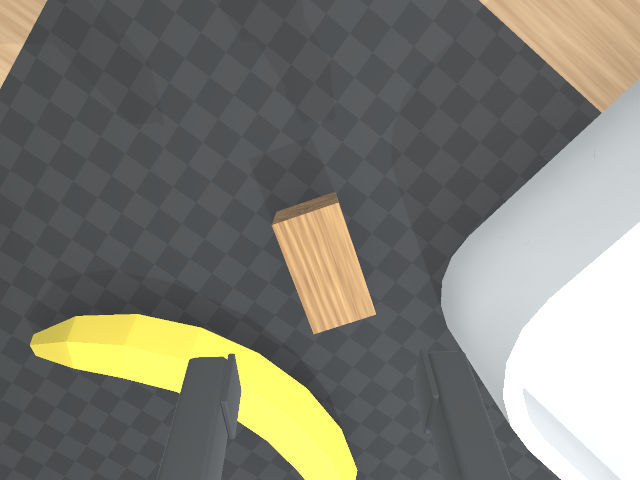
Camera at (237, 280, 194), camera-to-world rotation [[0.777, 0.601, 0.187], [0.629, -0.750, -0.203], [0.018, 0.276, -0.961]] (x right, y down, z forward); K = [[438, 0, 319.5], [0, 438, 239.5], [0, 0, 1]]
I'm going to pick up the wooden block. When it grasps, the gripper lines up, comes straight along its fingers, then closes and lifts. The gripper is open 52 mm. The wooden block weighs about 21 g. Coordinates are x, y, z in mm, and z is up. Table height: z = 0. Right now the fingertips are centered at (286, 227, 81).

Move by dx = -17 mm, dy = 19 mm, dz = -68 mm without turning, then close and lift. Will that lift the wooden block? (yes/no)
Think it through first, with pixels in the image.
Open fingertips: (258, 230) and (380, 227)
Their height above the table: 13 mm
Way in: clear.
The fingers overlap it by 16 mm from their tips.
Width at the pads: 34 mm
Once gripped, the pads press on it head-on.
Weight: about 21 g
Center of mass: (324, 261)
The pads can hold that.
Answer: yes

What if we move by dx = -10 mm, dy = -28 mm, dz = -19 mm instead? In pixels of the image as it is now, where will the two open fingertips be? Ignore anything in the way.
(176, 380) and (327, 376)

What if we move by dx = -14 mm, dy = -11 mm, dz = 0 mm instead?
(178, 372) and (356, 367)

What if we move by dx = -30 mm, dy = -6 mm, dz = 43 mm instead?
(54, 437) and (329, 429)

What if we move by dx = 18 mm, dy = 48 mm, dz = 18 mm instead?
(406, 318) and (622, 313)

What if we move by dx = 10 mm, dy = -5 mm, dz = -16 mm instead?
(261, 370) and (416, 366)

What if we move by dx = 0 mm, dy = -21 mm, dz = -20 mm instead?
(211, 381) and (361, 377)

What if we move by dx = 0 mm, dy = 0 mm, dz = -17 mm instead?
(246, 342) and (404, 338)
